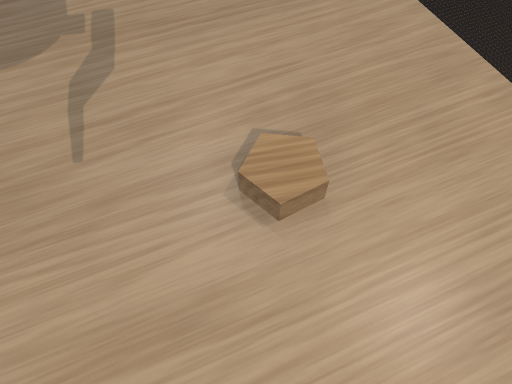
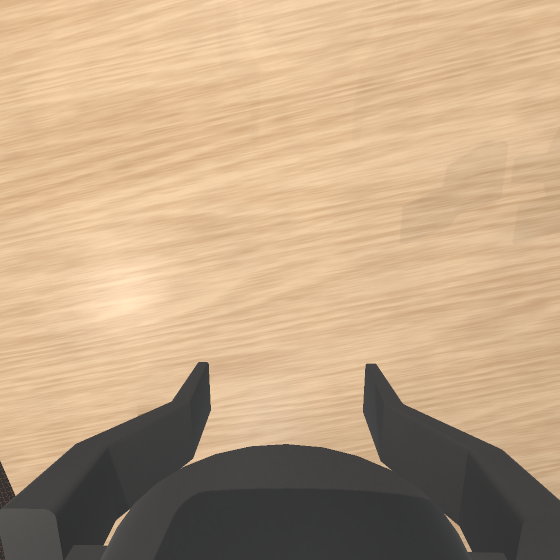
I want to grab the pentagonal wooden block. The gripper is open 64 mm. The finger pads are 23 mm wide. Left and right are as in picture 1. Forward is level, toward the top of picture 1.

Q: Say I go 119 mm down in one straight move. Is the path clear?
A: Yes
